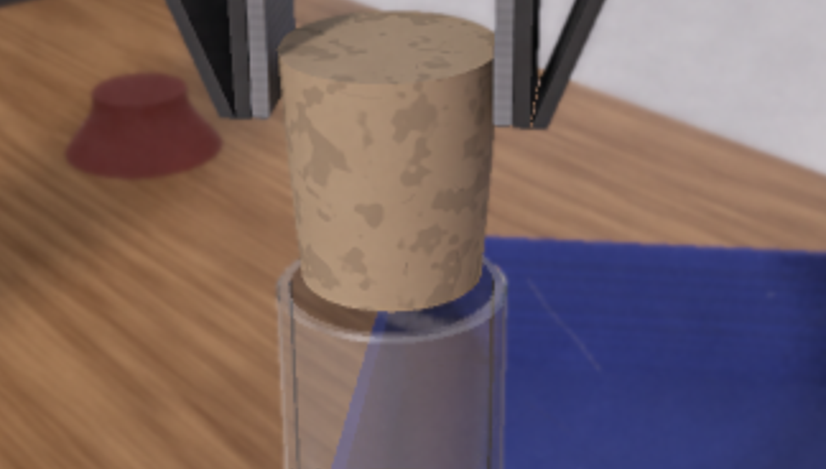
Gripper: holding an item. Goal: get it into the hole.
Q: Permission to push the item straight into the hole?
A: Yes. It's lined up and straight, so push it straight in.
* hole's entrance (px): (391, 283)
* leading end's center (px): (391, 268)
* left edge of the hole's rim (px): (288, 284)
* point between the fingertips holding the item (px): (390, 98)
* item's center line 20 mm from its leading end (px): (388, 85)
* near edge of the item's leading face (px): (391, 311)
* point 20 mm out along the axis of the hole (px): (388, 100)
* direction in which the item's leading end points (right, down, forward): [0.05, 0.89, 0.45]
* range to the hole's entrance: 16.8 cm
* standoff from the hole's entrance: 2 mm
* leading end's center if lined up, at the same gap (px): (390, 269)
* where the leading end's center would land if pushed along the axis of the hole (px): (391, 282)
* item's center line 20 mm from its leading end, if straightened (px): (389, 84)
